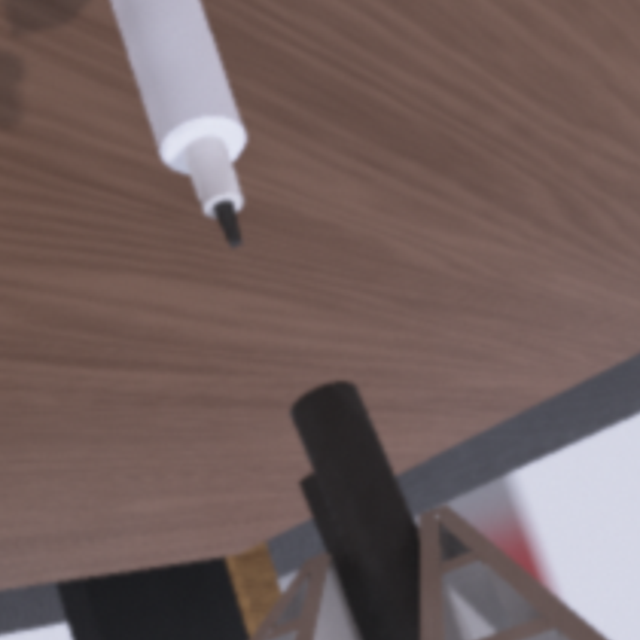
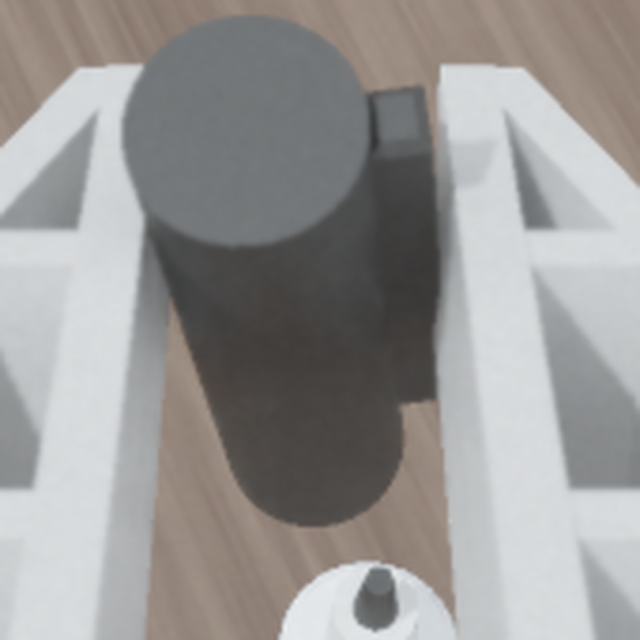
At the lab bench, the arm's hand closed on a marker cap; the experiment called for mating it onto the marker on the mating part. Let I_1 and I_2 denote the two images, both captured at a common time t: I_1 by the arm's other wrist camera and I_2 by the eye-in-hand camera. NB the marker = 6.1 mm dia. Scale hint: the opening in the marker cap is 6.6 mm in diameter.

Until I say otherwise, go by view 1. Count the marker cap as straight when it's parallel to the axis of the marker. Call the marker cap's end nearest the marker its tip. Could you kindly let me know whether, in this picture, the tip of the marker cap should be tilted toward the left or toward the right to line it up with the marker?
The tip should be tilted toward the right.
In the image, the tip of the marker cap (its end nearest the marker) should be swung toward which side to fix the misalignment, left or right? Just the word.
right
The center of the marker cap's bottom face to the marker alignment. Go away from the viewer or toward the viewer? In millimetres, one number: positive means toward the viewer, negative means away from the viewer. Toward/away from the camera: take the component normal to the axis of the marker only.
-1
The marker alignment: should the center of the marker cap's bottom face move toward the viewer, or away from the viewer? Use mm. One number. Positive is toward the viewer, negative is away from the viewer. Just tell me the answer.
-1
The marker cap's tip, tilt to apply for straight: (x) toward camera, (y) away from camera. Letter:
x
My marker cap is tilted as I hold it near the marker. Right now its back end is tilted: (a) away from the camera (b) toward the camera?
b
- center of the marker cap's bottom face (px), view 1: (322, 399)
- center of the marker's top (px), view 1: (235, 244)
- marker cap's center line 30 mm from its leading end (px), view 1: (412, 610)
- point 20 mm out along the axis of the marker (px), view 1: (280, 378)
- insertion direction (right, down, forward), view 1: [-0.32, -0.94, 0.15]
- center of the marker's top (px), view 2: (379, 580)
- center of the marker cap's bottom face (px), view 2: (315, 440)
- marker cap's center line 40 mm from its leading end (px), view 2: (249, 150)
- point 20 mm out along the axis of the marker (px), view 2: (397, 469)
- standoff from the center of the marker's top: 25 mm
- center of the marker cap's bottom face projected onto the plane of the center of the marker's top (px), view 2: (304, 583)
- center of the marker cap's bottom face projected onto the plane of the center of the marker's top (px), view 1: (265, 229)
